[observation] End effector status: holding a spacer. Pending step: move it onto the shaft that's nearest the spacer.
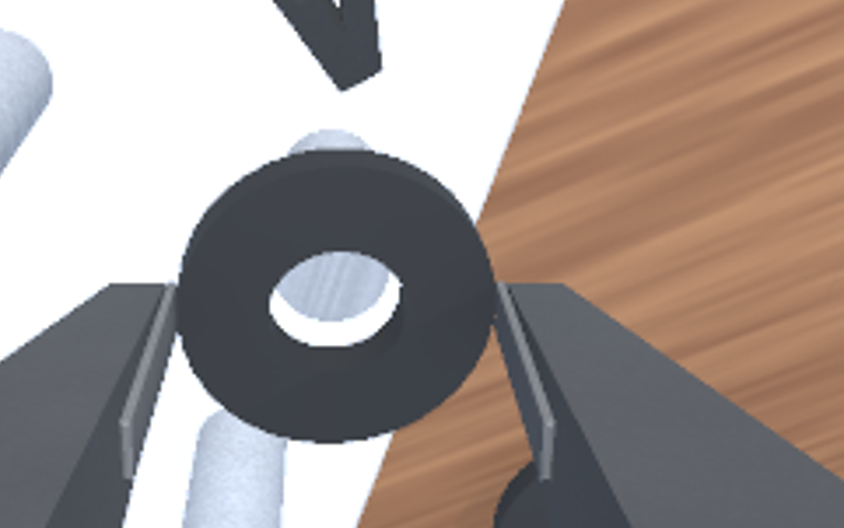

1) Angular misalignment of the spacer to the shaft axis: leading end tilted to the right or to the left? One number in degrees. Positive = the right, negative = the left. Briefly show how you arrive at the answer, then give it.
Leading end at [333, 289]
10 mm back along its center line: [341, 332]
If it were straight, that would be at [333, 328]
The difference has a component of 7.7 px to the right
At about 8.68 px/mm, that's 7.7 / 8.68 = 0.9 mm
Its rear end leans asin(0.9 / 10) = 5° that way, so its leading end points to the left
So: -5

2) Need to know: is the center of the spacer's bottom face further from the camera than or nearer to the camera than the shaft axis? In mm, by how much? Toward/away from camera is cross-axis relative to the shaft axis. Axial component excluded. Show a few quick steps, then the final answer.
Leading end at [333, 289], shaft at [330, 269]
Gap along the axis ≈ 7.6 mm
Pushed straight on, it lands at [333, 263]
Its miss has a component of 6.0 px nearer to the camera
Scale that way ≈ 7.06 px/mm
Offset = 6.0 / 7.06 = 0.8 mm
So: Nearer, 0.8 mm

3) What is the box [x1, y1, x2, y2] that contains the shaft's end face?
[272, 215, 389, 321]

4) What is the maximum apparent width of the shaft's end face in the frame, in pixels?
118 px

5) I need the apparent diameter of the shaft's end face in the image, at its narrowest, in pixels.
106 px

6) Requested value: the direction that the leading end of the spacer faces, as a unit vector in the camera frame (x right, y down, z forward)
[-0.09, -0.47, 0.88]
